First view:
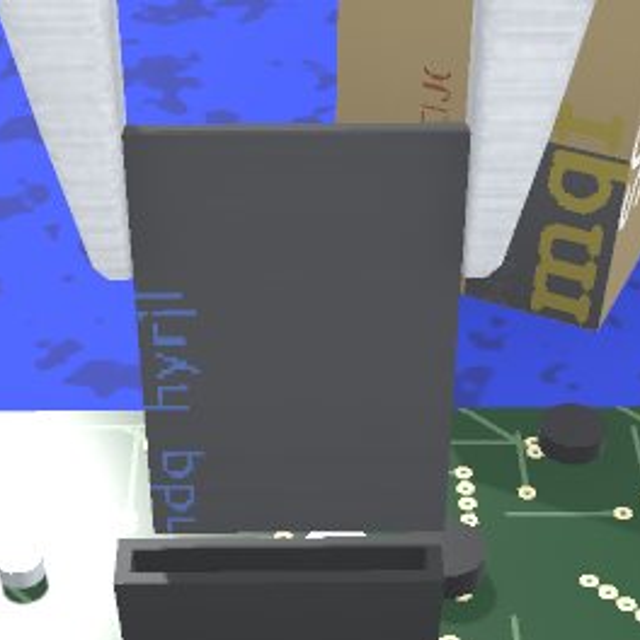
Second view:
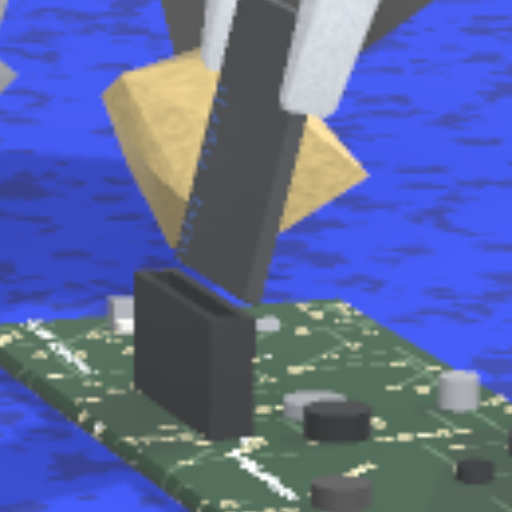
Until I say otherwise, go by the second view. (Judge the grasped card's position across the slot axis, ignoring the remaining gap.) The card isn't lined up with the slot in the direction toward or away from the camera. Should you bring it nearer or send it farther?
Farther

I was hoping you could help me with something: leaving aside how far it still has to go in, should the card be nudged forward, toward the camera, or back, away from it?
back

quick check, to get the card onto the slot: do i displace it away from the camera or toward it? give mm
away from the camera, 0.9 mm

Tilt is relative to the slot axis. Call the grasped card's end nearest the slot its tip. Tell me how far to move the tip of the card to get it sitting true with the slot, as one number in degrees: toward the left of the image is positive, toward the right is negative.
-13°

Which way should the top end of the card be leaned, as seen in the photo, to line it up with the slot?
Left

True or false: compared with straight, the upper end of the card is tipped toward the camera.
False

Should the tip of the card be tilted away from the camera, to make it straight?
Yes

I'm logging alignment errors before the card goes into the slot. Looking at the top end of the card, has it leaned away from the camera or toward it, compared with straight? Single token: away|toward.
away

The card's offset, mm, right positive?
2.6 mm

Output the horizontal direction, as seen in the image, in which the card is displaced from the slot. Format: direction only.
right
